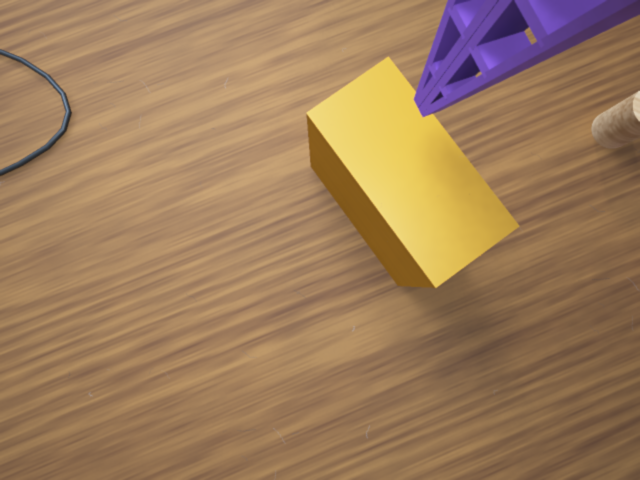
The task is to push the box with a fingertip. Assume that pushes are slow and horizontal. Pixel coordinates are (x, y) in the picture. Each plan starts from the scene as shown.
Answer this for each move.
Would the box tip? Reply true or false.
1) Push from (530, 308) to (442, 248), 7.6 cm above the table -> false
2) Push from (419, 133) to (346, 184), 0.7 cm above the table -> false
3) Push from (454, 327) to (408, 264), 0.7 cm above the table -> false
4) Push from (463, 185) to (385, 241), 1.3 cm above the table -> false
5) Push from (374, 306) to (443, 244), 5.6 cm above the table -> false
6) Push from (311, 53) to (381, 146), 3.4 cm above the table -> false
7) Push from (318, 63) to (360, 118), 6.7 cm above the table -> false
